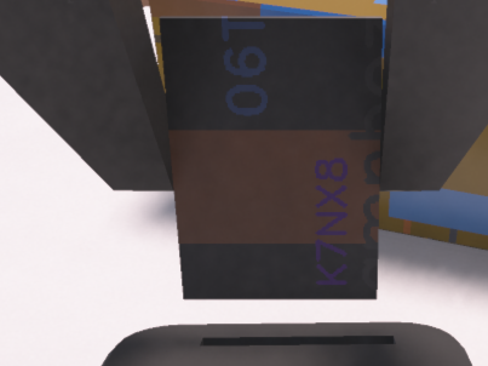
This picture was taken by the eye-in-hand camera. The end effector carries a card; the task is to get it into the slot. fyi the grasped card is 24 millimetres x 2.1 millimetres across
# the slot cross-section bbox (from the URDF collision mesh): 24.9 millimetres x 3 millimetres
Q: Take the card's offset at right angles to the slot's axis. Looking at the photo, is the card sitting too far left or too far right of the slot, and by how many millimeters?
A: Too far left, 2.1 mm
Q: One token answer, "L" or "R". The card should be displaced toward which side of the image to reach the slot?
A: R
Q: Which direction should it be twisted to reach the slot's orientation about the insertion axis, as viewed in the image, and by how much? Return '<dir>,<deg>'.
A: counterclockwise,2
